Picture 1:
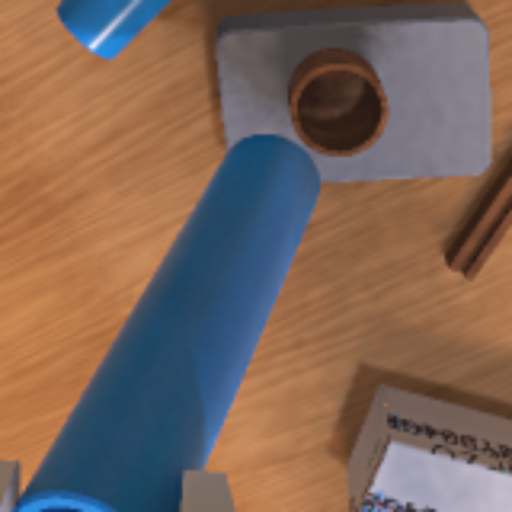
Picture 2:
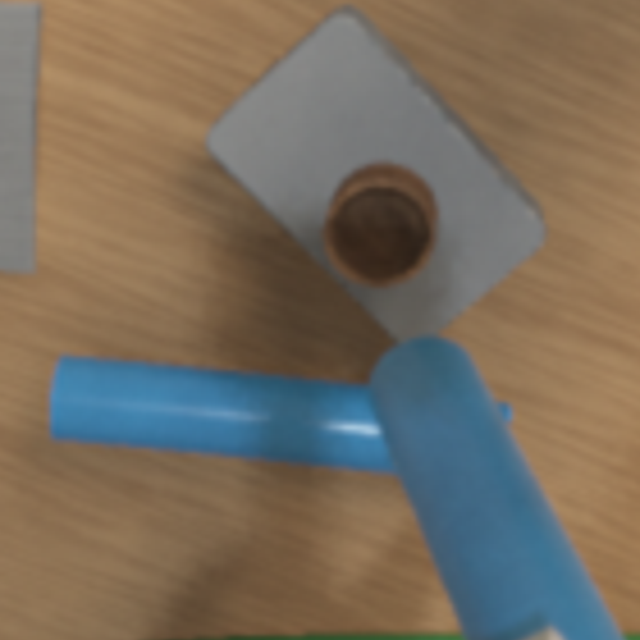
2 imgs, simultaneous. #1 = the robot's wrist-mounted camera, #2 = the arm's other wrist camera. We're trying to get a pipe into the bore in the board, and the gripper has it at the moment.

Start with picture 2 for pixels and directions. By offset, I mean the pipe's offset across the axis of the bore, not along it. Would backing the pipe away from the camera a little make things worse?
Yes
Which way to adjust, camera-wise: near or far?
Near.
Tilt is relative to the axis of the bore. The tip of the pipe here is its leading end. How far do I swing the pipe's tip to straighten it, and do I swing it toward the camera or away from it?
5°, away from the camera
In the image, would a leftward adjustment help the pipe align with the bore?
Yes
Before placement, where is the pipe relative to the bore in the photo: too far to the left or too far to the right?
It's too far to the right.
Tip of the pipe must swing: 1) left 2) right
2
